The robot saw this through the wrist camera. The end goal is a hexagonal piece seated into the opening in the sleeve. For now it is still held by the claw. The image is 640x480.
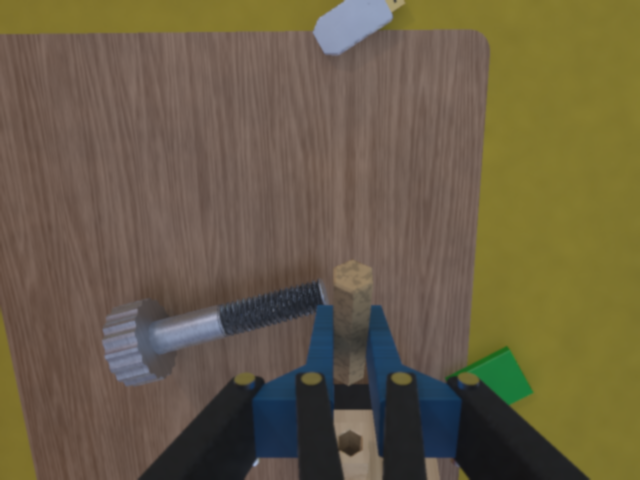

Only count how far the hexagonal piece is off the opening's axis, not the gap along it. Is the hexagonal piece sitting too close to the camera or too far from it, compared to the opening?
Too close
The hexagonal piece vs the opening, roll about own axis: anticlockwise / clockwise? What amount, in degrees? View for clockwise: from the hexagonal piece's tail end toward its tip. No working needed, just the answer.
0°
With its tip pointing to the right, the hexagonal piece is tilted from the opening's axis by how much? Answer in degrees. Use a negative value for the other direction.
0
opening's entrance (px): (350, 442)
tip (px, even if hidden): (348, 370)
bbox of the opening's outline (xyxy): [338, 430, 361, 455]
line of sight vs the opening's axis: 19°
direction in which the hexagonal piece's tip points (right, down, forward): [0.00, 0.68, 0.73]
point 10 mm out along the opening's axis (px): (350, 434)
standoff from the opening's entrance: 73.8 mm
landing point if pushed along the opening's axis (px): (344, 446)
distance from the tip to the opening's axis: 3.5 mm
